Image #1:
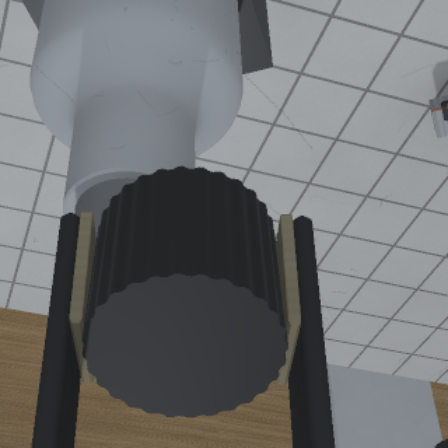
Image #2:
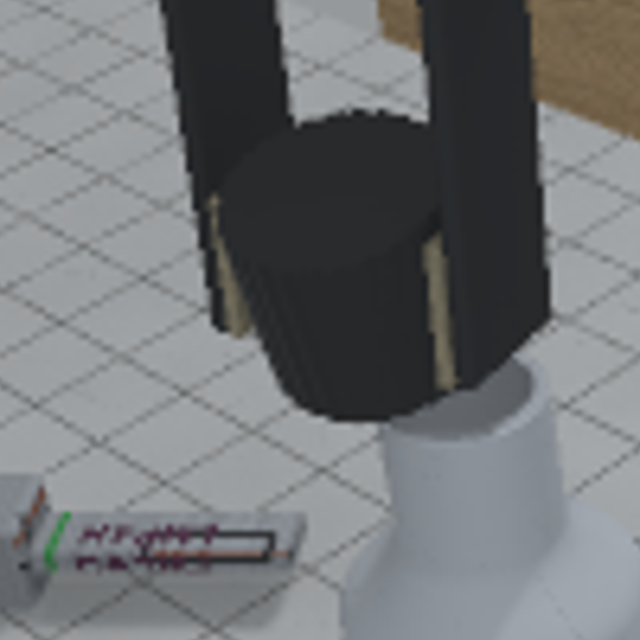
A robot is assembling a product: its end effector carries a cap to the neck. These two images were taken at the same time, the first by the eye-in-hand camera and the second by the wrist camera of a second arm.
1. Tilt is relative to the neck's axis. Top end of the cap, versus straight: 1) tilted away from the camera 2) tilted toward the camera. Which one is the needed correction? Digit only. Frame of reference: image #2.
1
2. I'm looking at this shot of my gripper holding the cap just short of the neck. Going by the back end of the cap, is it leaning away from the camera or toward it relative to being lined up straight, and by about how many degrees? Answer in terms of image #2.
Toward the camera, 10°
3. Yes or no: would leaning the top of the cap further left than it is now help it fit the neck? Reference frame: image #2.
no
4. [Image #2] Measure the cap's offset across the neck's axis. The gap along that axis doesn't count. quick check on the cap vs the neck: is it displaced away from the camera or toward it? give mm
away from the camera, 4.8 mm
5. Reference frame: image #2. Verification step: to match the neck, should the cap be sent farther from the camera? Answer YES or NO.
NO
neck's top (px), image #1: x=129, y=215
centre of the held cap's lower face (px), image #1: x=186, y=239
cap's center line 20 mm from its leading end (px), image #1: x=185, y=330
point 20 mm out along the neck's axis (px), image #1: x=122, y=318
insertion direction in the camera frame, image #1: [-0.01, -0.74, 0.67]
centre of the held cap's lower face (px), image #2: x=384, y=340
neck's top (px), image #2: x=461, y=390
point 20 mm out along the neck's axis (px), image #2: x=438, y=245
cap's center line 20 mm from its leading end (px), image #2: x=341, y=213
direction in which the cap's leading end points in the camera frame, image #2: [0.19, 0.63, 0.75]
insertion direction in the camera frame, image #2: [0.10, 0.77, 0.63]
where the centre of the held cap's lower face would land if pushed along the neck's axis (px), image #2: x=391, y=379
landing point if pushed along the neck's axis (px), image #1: x=186, y=212
